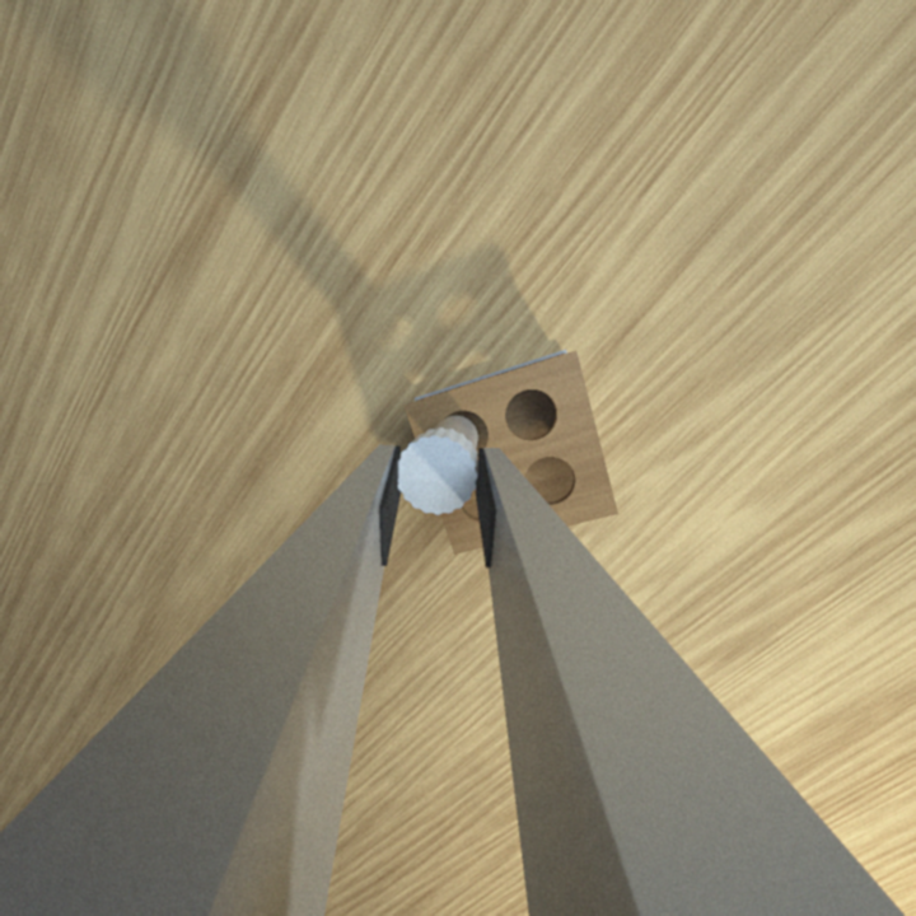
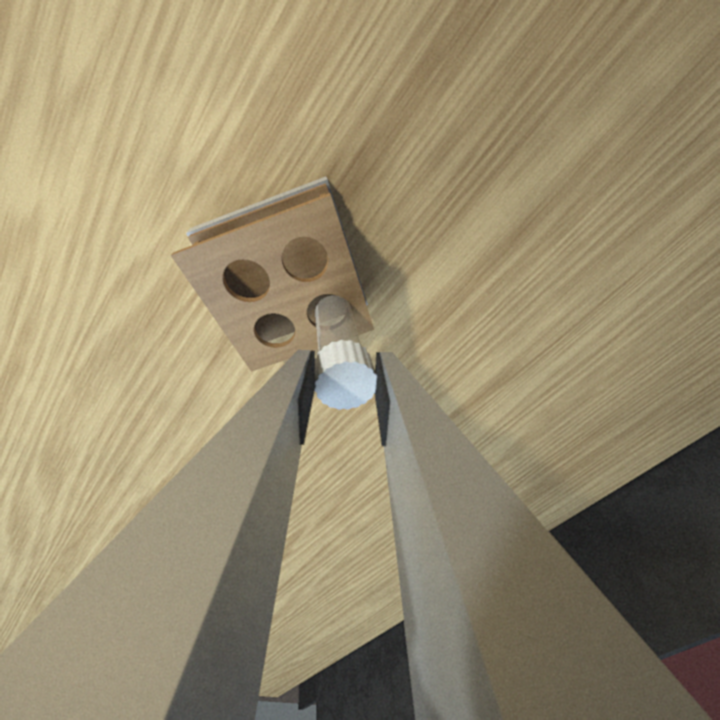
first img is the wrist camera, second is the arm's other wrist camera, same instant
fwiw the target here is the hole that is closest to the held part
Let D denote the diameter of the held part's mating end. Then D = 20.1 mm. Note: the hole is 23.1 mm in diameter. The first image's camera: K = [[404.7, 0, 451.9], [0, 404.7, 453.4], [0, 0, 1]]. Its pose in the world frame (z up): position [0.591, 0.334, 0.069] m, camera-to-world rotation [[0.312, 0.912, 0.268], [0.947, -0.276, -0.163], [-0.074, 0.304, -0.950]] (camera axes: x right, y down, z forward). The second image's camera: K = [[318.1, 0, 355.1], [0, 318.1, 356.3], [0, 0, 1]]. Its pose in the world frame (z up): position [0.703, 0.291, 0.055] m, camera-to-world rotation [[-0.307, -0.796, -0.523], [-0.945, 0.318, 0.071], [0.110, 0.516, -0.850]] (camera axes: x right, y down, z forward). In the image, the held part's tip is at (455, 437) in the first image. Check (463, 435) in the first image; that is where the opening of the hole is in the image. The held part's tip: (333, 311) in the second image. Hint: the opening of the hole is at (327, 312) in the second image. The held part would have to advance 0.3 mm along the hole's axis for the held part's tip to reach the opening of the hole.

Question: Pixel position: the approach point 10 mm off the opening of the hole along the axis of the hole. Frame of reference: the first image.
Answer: (461, 439)
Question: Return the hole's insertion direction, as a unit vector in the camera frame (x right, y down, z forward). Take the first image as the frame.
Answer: [0.11, -0.21, 0.97]
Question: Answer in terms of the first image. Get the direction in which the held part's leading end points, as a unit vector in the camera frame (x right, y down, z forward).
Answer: [0.10, -0.23, 0.97]
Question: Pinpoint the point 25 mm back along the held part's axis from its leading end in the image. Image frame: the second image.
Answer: (337, 334)
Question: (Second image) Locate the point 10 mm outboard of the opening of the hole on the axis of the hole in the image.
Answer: (328, 321)
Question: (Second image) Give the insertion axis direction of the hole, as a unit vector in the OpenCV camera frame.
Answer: [-0.14, -0.59, 0.79]
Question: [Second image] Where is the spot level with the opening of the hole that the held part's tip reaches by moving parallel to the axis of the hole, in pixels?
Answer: (333, 311)
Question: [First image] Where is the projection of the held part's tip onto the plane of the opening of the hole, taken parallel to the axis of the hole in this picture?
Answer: (456, 437)
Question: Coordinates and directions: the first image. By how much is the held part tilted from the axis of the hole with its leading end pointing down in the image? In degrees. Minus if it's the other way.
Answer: -0.9
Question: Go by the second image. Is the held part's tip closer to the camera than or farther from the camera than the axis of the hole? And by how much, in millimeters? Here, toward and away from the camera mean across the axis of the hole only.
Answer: 0 mm
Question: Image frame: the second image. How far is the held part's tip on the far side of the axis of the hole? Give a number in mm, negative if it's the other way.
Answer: 0
